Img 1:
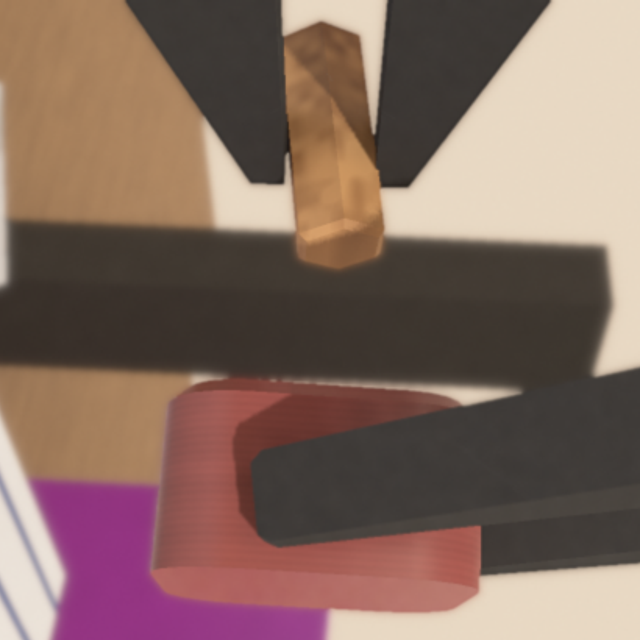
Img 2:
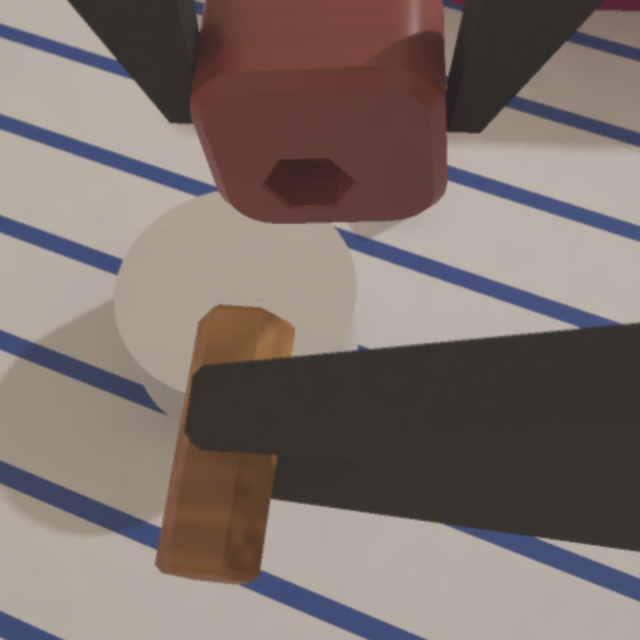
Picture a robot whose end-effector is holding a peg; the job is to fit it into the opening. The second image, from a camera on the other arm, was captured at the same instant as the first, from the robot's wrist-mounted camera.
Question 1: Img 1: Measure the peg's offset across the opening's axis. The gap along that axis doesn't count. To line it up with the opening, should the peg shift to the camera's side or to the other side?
the camera's side
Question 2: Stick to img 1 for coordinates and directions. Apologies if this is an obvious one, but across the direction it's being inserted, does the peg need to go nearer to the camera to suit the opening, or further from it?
nearer
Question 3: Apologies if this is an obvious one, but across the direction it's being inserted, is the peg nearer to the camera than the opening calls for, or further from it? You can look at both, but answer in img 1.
further
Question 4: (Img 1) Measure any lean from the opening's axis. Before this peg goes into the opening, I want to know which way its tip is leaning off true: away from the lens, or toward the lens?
Toward the lens
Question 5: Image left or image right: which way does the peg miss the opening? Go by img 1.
Image right
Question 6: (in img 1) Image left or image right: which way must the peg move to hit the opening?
Image left
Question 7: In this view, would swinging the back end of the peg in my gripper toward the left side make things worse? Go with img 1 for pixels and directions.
Yes
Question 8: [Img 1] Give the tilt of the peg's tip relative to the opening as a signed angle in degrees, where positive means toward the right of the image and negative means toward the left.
+8°
